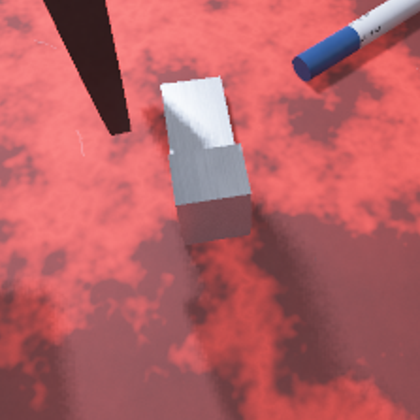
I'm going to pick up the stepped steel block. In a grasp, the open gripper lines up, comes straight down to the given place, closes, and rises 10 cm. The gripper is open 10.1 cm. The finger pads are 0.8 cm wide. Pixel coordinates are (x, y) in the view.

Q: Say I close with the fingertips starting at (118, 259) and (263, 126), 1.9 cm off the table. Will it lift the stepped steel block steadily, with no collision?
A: No.
